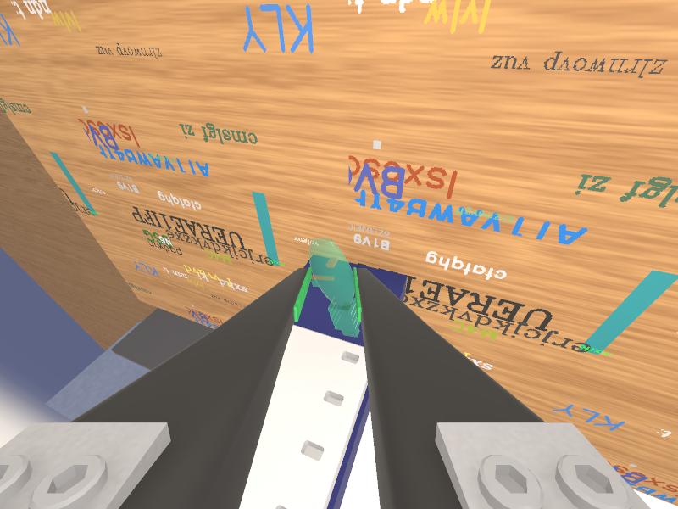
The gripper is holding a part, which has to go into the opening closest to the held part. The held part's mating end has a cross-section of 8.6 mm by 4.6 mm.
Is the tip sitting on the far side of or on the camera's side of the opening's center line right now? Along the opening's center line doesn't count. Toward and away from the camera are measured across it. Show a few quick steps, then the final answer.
Tip at (351,333), opening at (350,357)
Gap along the axis ≈ 14.8 mm
Pushed straight in, it lands at (352,348)
Its miss has a component of 8.5 px away from the camera
Scale that way ≈ 1.62 px/mm
Offset = 8.5 / 1.62 = 5.2 mm
Answer: far side

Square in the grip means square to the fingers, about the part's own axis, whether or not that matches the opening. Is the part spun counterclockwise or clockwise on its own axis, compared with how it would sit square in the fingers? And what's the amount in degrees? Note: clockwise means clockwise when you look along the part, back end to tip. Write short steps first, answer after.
Across its tip, its midline runs from (344,331) to (358,334)
Square in the fingers, that would run from (344,334) to (358,331)
So it's rolled about 21° clockwise
Answer: clockwise, 21°

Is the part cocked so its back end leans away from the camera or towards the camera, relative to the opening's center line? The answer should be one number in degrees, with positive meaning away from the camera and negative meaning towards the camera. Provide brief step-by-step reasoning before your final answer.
Tip at (351,333)
50 mm back along its center line: (327,258)
If it were straight, that would be at (347,262)
The difference has a component of 7.0 px away from the camera
At about 1.51 px/mm, that's 7.0 / 1.51 = 4.6 mm
Its back end leans asin(4.6 / 50) = 5° that way, so its tip points towards the camera
Answer: 5

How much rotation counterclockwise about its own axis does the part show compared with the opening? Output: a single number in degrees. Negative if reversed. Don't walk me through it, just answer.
1

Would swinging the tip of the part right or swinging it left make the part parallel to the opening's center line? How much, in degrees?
left, 10°

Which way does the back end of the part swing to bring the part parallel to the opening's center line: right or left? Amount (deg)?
right, 10°

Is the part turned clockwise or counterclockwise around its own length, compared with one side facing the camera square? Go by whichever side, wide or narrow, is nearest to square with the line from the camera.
clockwise

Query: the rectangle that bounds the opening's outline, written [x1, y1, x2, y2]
[340, 350, 360, 364]

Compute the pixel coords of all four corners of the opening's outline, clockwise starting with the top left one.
(344,350), (360,355), (356,364), (340,359)

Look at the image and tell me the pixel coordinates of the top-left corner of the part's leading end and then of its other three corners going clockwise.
(345,328), (359,330), (357,337), (343,335)

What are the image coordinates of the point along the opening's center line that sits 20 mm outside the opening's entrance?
(348,335)

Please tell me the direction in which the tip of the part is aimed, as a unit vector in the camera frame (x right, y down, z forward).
[0.23, 0.81, 0.54]

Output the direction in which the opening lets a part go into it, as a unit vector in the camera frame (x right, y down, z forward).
[0.05, 0.78, 0.63]

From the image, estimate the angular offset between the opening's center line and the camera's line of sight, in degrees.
31°
